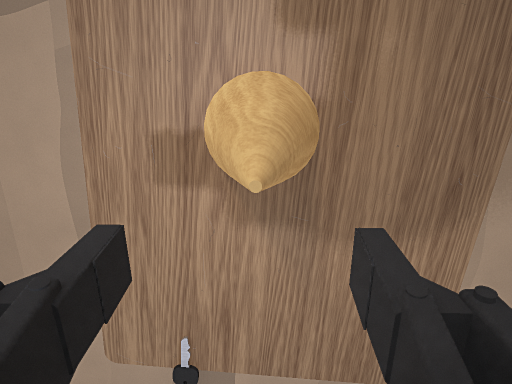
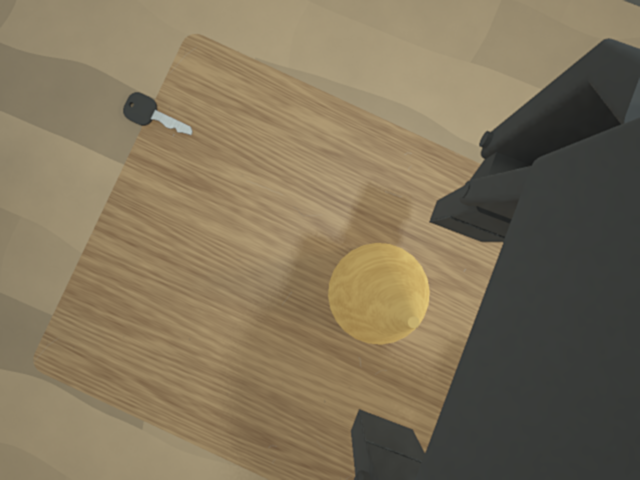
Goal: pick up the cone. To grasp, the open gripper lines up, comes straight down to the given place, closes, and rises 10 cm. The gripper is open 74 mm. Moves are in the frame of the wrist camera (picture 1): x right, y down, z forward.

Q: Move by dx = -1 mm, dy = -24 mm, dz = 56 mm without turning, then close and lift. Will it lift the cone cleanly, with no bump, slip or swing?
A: Yes

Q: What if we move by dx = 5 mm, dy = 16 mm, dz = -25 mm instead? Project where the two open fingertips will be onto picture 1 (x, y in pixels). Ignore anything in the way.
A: (114, 328) and (393, 334)

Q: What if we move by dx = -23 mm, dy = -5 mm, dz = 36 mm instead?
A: (104, 228) and (276, 231)

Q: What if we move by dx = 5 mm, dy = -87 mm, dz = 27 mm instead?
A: (163, 29) and (346, 28)
